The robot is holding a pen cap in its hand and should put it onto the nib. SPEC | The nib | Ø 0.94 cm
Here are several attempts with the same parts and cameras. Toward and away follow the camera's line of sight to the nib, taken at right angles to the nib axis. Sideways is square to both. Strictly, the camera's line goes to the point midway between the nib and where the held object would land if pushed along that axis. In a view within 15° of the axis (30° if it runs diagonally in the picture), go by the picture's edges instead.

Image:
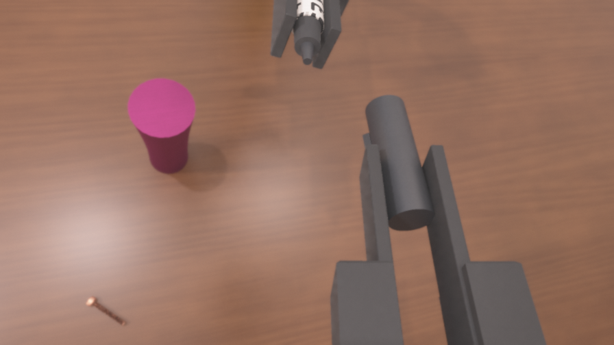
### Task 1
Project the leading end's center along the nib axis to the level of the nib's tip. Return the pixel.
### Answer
(384, 106)

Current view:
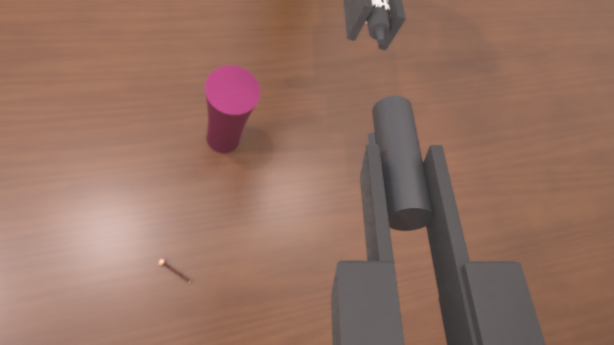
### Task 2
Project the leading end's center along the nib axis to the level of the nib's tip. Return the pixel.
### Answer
(381, 42)

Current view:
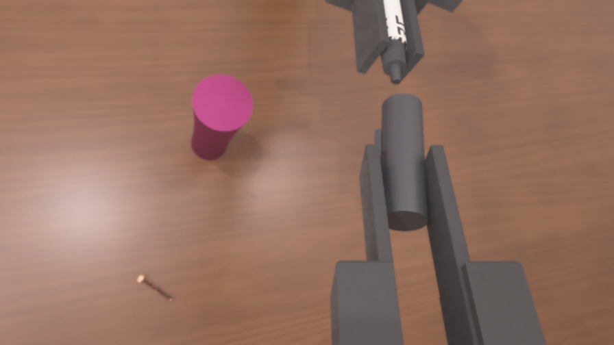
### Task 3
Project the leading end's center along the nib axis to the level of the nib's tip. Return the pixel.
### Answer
(398, 85)

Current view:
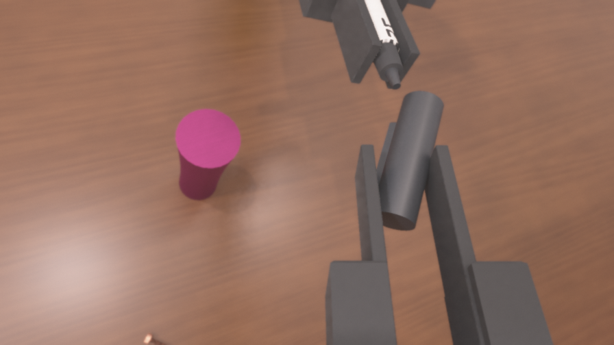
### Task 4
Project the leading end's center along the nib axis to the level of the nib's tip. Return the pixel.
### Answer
(420, 95)

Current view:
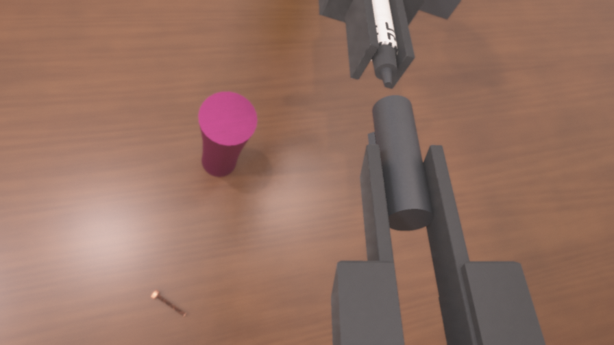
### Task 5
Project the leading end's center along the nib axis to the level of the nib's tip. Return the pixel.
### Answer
(388, 84)
